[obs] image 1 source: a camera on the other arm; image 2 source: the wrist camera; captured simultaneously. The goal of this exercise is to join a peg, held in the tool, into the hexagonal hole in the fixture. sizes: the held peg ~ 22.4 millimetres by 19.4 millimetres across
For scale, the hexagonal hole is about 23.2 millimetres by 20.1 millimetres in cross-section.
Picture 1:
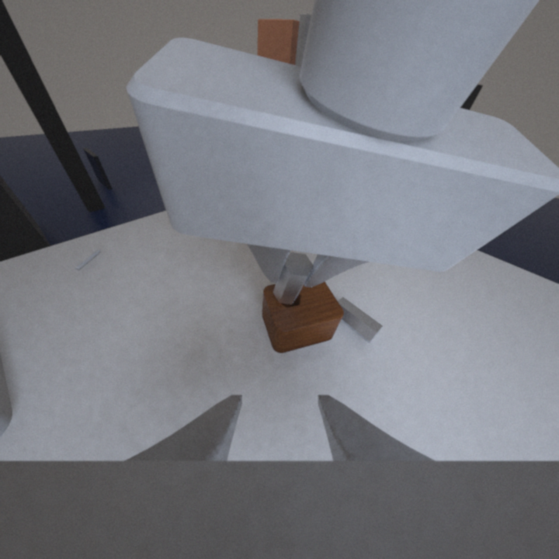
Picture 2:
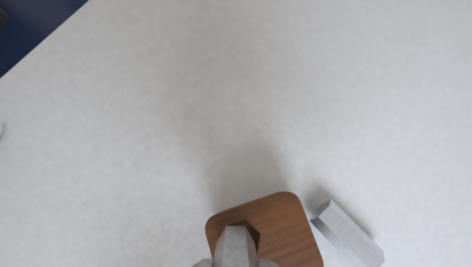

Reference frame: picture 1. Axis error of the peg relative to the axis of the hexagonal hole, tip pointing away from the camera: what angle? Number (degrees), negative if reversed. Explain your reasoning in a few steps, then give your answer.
Tip at [285, 293]
30 mm back along its center line: [293, 275]
If it were straight, that would be at [289, 268]
The difference has a component of 5.7 px toward the camera
At about 0.87 px/mm, that's 5.7 / 0.87 = 6.6 mm
Its rear end leans asin(6.6 / 30) = 13° that way, so its tip points away from the camera
So: 13
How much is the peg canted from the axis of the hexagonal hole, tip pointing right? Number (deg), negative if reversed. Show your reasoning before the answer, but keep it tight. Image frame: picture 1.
Tip at [285, 293]
30 mm back along its center line: [293, 275]
If it were straight, that would be at [289, 268]
The difference has a component of 4.9 px right
At about 1.29 px/mm, that's 4.9 / 1.29 = 3.8 mm
Its rear end leans asin(3.8 / 30) = 7° that way, so its tip points left
So: -7
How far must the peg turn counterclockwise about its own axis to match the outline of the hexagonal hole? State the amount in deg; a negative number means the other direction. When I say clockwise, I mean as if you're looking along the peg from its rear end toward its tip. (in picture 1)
19
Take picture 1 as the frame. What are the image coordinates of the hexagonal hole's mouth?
[289, 297]
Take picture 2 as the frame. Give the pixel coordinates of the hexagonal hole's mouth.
[242, 239]
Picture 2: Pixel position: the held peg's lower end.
[235, 242]
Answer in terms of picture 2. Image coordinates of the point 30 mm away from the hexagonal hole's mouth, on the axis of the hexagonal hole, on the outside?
[238, 252]
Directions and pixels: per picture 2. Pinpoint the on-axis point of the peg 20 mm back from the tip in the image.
[235, 260]
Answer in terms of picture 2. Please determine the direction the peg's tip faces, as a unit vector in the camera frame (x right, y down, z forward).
[0.00, 0.00, 1.00]
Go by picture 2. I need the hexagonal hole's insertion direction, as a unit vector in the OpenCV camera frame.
[0.09, 0.23, 0.97]
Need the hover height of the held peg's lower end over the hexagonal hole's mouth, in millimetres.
5.1 mm
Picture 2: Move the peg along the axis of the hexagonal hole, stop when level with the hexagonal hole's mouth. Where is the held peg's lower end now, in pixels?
[236, 240]
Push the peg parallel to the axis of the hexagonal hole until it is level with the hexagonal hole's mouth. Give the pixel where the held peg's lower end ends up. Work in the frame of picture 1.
[285, 297]
